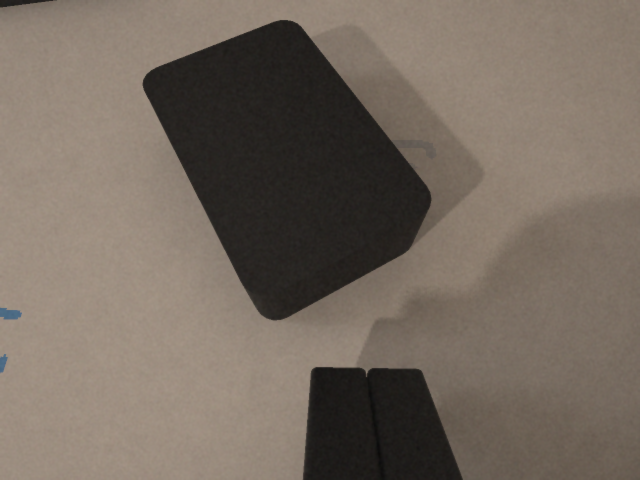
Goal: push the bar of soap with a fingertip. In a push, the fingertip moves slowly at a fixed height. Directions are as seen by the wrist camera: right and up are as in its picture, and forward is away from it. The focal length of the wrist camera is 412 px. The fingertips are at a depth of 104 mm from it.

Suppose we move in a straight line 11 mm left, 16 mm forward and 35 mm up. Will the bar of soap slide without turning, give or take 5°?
Yes

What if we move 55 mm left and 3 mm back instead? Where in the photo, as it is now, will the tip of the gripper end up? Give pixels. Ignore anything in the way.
[143, 389]

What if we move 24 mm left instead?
[272, 385]
